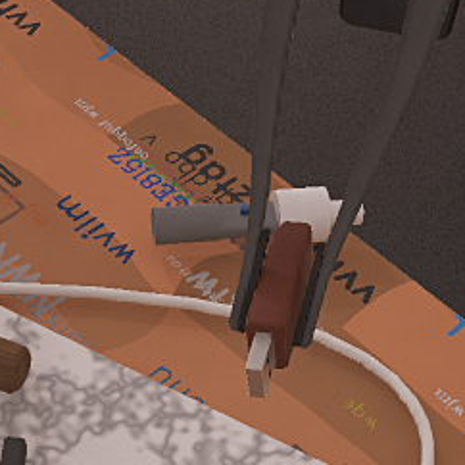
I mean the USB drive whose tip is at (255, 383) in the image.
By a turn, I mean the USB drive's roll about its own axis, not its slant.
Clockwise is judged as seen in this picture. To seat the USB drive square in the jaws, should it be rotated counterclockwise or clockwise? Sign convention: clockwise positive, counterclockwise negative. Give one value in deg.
13
